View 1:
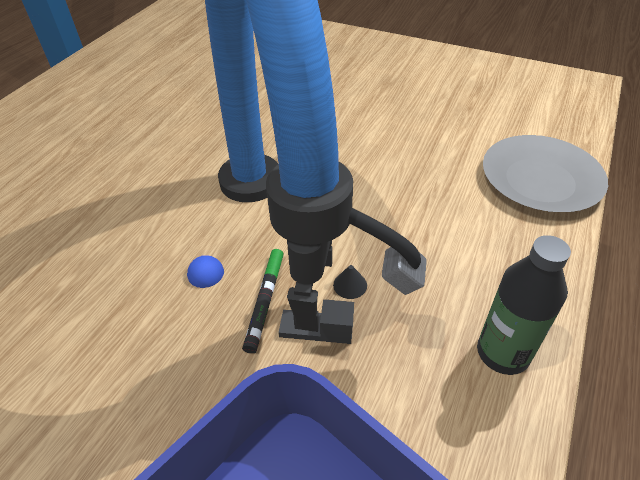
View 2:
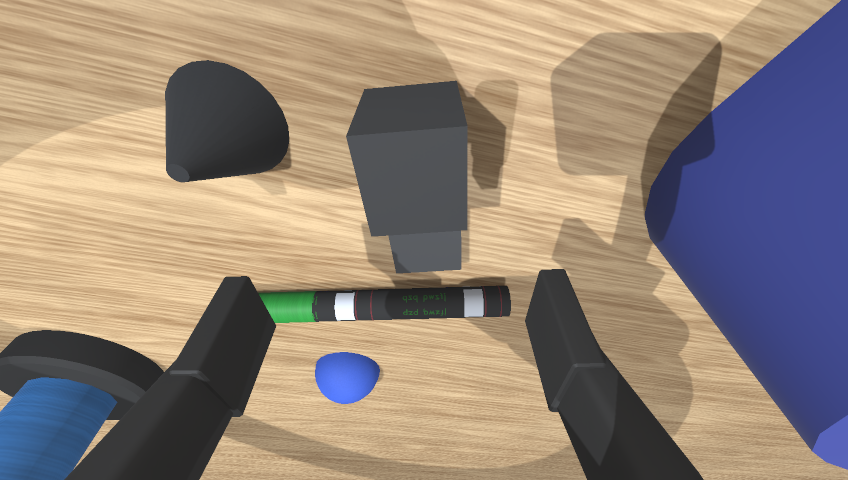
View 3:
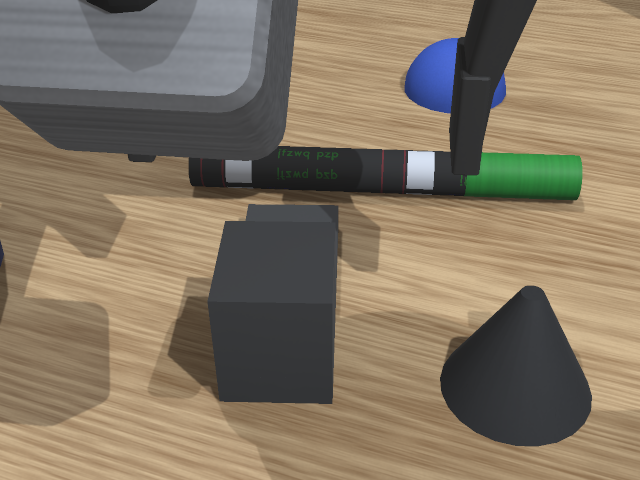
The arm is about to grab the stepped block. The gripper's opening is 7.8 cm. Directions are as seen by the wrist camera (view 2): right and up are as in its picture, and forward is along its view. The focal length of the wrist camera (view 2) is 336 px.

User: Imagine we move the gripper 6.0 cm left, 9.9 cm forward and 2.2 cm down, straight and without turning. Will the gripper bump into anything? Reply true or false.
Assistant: true

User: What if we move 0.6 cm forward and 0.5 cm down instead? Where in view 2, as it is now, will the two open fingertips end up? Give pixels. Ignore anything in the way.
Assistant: (273, 316) and (525, 311)

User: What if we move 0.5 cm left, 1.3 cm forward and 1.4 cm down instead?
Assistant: (268, 337) and (503, 332)

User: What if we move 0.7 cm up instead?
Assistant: (264, 278) and (531, 272)

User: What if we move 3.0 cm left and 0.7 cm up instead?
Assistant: (161, 279) and (426, 273)

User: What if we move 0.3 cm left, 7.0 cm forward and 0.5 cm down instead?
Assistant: (323, 286) and (479, 282)

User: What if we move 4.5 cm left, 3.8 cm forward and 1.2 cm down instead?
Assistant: (198, 314) and (389, 310)
